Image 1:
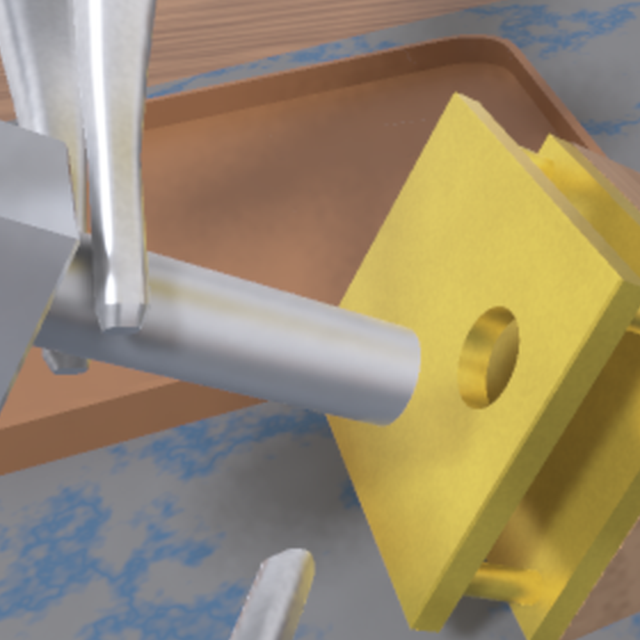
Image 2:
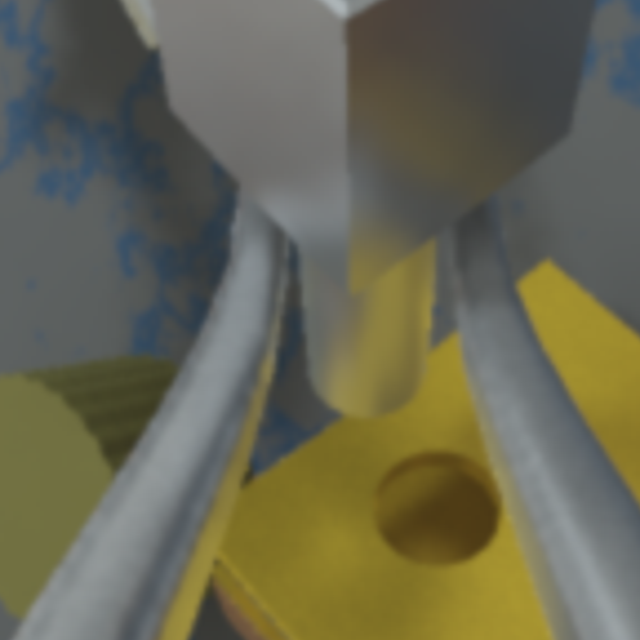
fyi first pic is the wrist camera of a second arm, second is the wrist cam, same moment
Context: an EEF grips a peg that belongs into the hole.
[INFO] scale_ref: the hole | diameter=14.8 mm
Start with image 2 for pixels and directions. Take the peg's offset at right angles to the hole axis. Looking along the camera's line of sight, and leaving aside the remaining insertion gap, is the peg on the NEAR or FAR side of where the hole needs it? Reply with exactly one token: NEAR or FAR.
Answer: FAR

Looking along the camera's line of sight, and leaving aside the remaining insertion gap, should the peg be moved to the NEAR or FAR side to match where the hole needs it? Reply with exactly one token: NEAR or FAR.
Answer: NEAR

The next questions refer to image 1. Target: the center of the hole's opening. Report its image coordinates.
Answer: [487, 357]

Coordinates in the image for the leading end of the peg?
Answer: [392, 376]

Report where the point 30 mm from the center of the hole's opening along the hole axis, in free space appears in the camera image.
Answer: [290, 300]

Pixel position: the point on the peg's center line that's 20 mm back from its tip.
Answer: [236, 335]

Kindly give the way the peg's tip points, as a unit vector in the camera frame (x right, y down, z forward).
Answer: [0.76, 0.29, 0.58]

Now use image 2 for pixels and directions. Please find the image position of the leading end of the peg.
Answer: [367, 365]

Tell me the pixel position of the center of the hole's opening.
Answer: [438, 507]

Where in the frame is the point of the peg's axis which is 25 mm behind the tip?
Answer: [367, 241]

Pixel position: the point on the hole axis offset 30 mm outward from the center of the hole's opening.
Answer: [454, 404]

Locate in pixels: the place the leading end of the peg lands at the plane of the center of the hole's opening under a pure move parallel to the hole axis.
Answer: [367, 435]

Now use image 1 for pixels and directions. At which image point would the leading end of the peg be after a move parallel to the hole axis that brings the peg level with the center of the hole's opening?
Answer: [519, 409]

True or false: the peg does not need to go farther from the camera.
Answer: False

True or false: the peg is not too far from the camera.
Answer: True

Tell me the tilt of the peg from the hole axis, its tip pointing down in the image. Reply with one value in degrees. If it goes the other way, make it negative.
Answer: 0.0

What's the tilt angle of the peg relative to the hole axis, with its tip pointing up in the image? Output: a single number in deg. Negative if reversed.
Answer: 0.0
